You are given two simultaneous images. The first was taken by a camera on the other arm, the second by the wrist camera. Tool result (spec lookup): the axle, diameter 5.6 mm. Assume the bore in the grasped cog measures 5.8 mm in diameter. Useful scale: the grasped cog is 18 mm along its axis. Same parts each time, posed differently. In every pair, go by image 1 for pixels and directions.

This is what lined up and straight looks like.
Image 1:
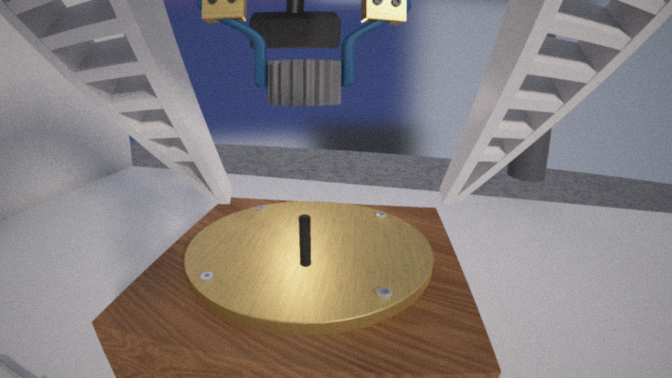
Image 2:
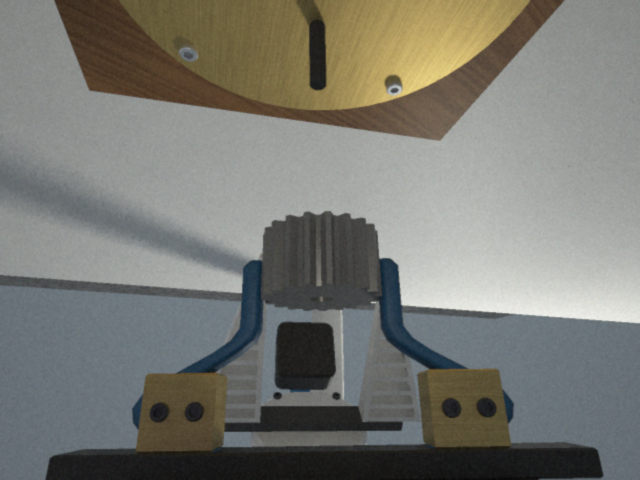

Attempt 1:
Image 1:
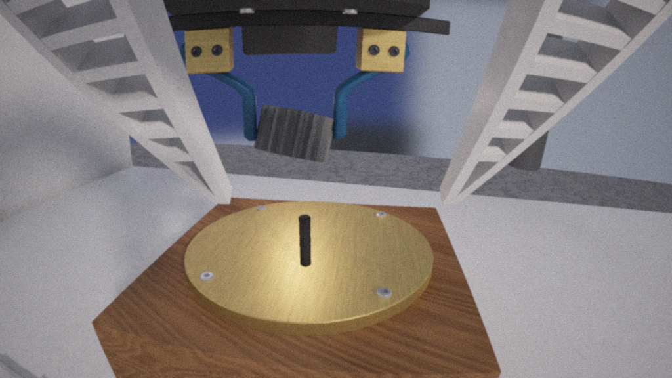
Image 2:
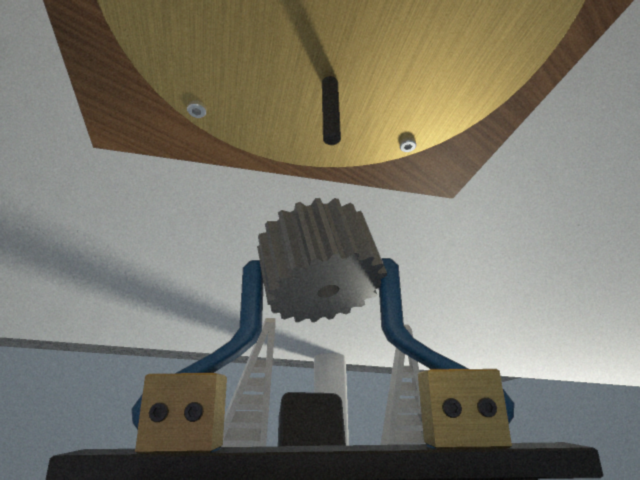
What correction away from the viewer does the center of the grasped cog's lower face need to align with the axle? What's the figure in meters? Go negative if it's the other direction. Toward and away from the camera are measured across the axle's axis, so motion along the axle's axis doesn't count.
+0.0063
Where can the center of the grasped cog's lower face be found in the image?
(290, 154)
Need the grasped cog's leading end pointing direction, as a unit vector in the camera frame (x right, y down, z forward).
[-0.21, 0.97, 0.12]
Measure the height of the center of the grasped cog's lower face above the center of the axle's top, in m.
0.0306 m
